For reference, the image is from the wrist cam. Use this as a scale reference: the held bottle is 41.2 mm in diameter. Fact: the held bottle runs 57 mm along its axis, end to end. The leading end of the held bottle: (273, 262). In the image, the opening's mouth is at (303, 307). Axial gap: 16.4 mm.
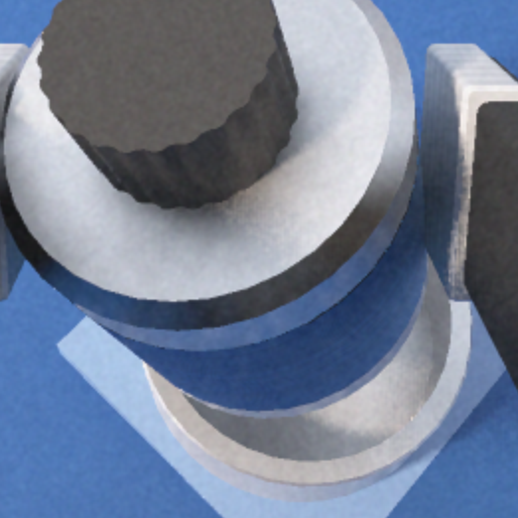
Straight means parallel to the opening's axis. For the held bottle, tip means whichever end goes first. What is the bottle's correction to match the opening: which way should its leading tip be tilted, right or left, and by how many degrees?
Left, 12 degrees
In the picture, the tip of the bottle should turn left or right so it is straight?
left
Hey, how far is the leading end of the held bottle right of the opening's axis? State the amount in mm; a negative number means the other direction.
-5.4
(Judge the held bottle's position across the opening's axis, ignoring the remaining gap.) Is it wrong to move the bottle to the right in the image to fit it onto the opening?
No
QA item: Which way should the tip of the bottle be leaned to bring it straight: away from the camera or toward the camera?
The tip should be leaned 3° toward the camera.
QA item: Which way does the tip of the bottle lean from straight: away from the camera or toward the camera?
The tip leans 3° away from the camera.
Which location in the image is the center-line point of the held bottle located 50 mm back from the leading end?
(176, 81)
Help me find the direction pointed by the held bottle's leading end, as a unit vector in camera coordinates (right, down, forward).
[0.21, 0.46, 0.86]
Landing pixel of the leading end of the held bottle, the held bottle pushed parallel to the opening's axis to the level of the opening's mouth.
(268, 300)
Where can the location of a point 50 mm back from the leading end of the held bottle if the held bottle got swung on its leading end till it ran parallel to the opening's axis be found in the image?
(296, 68)
